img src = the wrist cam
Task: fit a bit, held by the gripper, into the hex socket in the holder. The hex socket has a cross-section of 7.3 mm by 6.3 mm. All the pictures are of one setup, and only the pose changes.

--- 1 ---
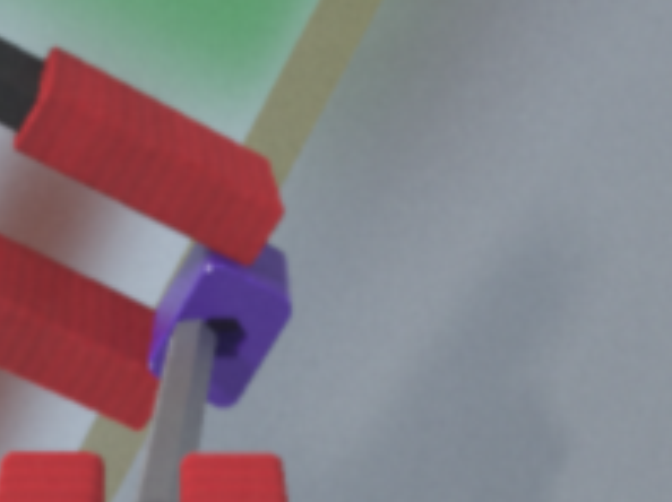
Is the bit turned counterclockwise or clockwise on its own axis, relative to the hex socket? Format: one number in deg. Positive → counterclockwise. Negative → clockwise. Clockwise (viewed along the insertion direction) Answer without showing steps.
+8
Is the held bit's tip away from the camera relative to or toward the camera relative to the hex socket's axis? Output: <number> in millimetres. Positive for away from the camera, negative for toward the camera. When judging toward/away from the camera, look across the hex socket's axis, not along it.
-0.3
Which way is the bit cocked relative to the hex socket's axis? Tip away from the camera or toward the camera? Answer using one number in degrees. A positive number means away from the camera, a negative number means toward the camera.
+1
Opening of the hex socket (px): [222, 337]

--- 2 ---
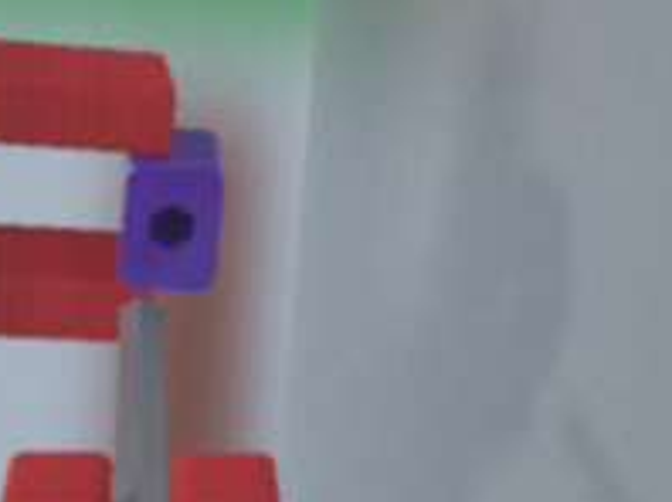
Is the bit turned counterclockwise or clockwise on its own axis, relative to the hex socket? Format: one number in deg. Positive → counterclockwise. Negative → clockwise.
+4
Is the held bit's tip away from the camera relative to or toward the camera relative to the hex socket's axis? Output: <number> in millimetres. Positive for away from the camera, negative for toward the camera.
+8.8
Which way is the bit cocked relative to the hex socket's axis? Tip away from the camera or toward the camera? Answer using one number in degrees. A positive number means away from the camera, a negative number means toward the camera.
-1
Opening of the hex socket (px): [172, 227]

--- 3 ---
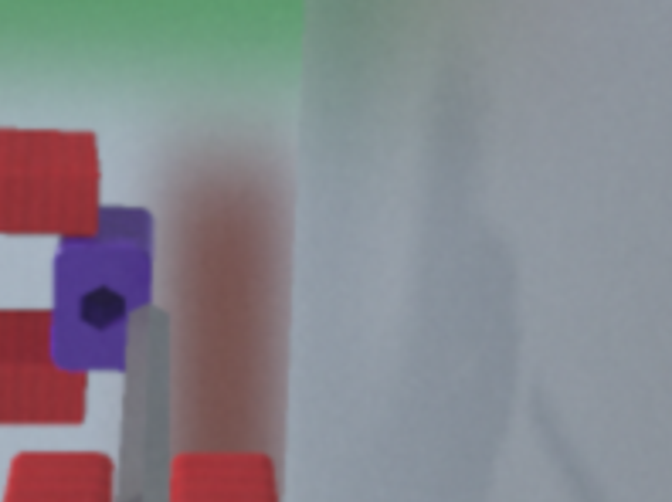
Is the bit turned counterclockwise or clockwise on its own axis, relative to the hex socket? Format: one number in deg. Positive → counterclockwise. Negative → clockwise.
+1
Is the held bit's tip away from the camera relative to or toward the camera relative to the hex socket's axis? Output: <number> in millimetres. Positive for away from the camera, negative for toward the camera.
-1.9
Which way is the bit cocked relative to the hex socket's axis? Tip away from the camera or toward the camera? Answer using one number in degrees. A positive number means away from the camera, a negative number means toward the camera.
-2
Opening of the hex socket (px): [102, 308]

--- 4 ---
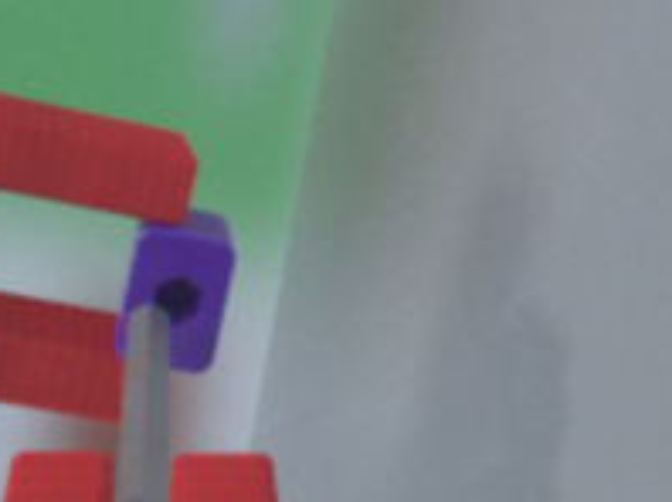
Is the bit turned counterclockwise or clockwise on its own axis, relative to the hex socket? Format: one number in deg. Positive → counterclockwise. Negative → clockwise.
+11
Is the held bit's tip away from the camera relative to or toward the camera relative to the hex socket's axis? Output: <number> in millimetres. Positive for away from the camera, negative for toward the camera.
+2.0
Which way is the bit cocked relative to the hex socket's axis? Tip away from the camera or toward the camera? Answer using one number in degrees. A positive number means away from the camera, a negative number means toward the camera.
-9
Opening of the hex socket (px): [177, 301]

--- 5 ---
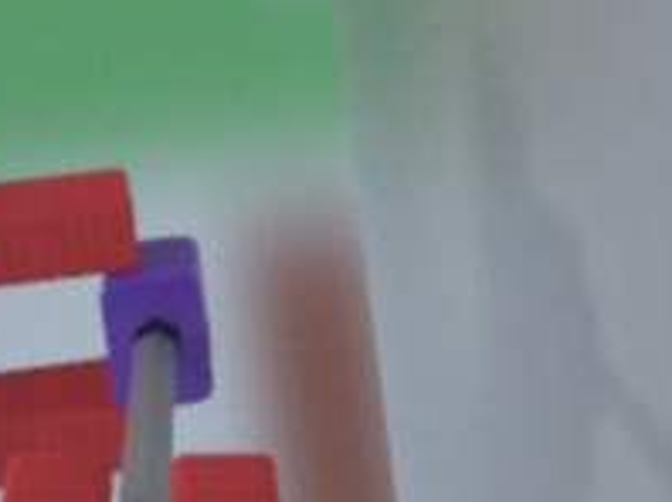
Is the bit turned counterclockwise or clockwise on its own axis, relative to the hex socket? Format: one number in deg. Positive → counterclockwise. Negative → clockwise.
-9
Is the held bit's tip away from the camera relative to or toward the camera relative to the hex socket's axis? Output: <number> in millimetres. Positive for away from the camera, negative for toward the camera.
+1.2
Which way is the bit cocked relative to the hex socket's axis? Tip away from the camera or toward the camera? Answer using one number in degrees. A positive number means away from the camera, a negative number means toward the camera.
0
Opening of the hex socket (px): [157, 341]

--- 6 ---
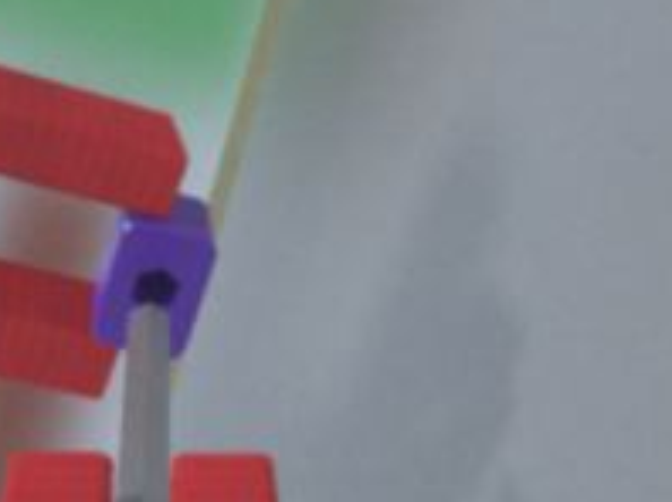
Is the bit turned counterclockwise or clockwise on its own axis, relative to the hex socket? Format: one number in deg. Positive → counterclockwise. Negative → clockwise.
+16
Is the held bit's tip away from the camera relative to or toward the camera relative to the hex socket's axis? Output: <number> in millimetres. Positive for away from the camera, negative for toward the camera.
+1.4
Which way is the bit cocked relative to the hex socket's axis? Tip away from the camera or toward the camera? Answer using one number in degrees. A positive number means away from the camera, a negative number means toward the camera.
-2
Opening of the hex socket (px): [156, 291]

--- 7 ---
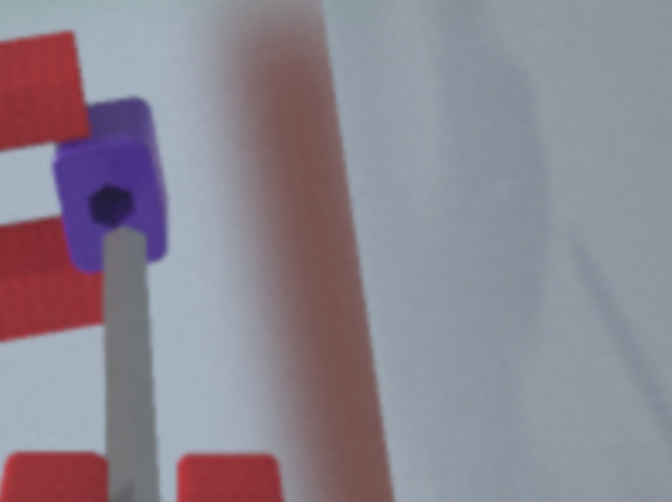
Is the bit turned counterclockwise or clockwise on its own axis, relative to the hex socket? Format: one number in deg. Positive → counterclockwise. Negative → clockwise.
-10
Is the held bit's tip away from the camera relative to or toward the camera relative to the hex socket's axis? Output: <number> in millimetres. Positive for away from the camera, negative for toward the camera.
-0.2
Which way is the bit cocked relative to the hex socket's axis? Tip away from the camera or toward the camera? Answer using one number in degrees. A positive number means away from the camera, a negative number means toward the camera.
-12
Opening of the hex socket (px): [111, 206]

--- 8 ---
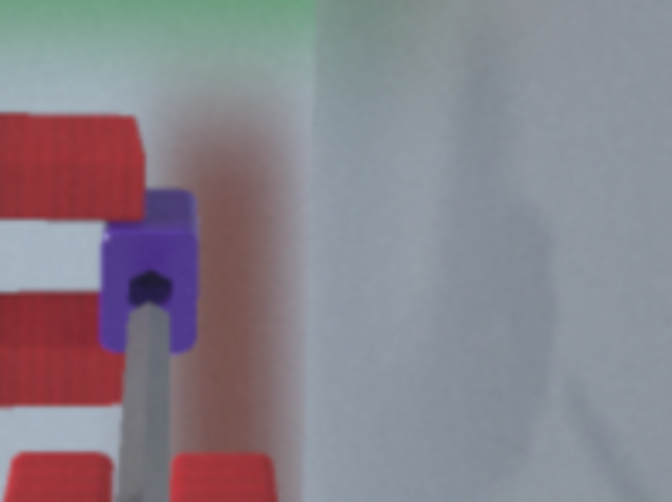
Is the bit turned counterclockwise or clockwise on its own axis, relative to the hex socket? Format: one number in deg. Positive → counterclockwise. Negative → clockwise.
0
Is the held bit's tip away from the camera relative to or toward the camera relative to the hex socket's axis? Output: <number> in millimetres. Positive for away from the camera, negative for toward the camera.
0.0
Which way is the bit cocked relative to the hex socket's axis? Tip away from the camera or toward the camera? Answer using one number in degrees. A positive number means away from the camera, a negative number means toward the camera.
0
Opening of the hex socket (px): [150, 292]
